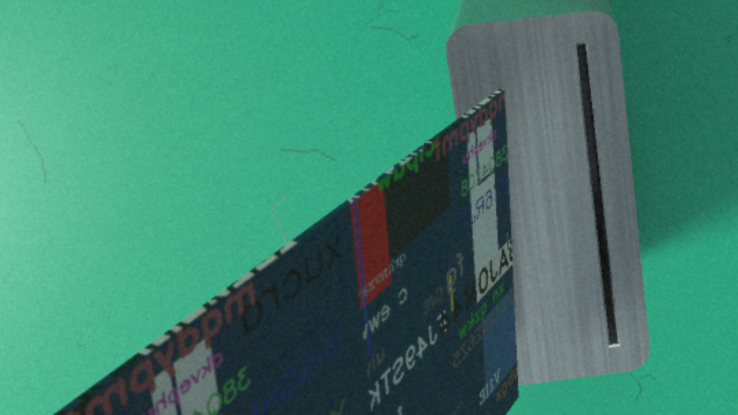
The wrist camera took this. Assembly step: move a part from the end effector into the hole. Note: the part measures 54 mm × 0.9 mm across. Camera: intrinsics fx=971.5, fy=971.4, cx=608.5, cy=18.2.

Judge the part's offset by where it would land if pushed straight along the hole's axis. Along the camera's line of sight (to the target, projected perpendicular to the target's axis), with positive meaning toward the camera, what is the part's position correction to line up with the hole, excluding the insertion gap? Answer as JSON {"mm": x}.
{"mm": 2.4}
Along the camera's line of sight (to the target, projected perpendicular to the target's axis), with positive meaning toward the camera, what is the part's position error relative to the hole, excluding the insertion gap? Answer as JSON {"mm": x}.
{"mm": -2.4}
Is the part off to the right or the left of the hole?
It's off to the left.
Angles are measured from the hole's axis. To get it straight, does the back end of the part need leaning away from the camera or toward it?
Toward the camera
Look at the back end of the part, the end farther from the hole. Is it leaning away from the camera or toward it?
Away
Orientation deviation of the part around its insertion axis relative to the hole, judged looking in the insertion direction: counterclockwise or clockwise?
clockwise
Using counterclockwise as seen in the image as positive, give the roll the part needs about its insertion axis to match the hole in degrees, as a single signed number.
6
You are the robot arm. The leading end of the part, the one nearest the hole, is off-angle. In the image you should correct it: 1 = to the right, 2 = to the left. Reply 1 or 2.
2
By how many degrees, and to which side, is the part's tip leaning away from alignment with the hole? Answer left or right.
26 degrees, right
